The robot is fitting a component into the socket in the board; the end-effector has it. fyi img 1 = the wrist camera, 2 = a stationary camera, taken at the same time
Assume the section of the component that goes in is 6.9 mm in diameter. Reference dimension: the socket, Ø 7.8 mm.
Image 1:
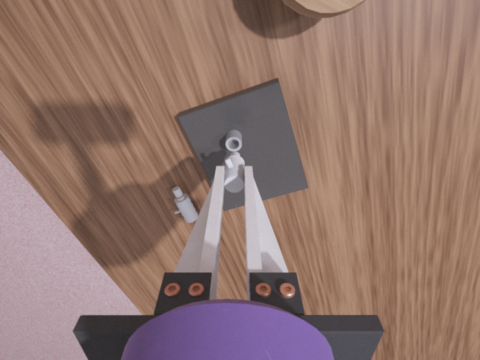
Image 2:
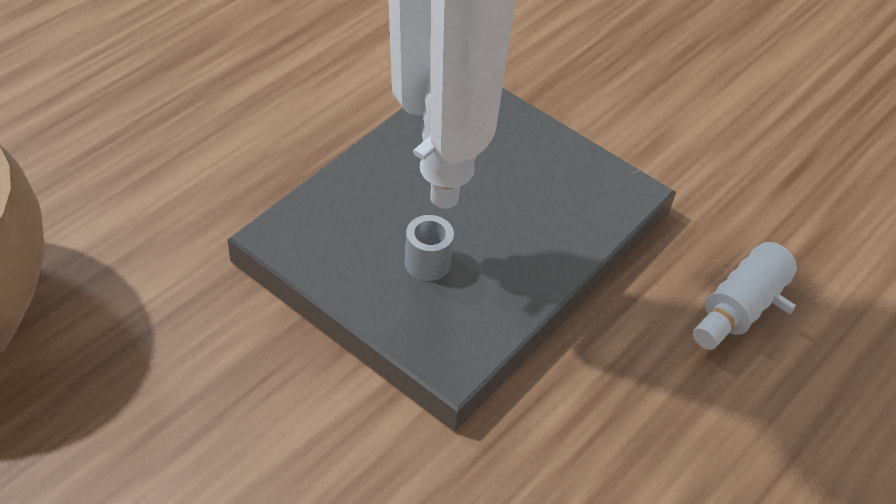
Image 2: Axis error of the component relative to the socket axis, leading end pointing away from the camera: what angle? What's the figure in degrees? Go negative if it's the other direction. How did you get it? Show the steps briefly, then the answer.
If it were straight, the component would be seen about 42° from end-on
It's seen about 42° from end-on
Its back end leans 42 - 42 = 0°
Answer: 0
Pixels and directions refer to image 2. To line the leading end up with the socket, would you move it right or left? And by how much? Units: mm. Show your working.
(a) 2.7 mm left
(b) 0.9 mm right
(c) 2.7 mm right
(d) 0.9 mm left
Leading end at (444, 198), socket at (430, 232)
Gap along the axis ≈ 9.4 mm
Pushed straight in, it lands at (441, 224)
Its miss has a component of 11.0 px right
Scale that way ≈ 4.06 px/mm
Offset = 11.0 / 4.06 = 2.7 mm
Answer: a
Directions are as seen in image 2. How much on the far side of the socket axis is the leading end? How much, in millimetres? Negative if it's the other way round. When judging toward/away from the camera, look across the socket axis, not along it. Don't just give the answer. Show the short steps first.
Image 2: leading end at (444, 198), socket at (430, 232)
Image 1: leading end at (235, 155), socket at (233, 144)
Let g be the gap along the axis, d the offset away from image 2's camera, and s the offset to the right in image 2
s ≈ 2.7 mm
In image 2 it looks 8.5 mm out along the axis: 0.65 g + 0.76 d - 0.01 s = 8.5
In image 1 it looks 1.3 mm across the axis (right is positive): 0.85 d - 0.52 s = 1.3
Solving: g = 9.4 mm, d = 3.2 mm
Answer: 3.2
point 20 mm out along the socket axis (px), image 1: (233, 158)
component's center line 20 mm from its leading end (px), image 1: (234, 171)
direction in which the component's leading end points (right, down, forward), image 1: [0.00, -0.56, 0.83]
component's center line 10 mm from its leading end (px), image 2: (447, 169)
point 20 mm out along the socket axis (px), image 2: (434, 176)
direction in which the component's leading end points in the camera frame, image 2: [-0.07, 0.64, 0.77]
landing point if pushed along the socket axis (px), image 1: (235, 149)
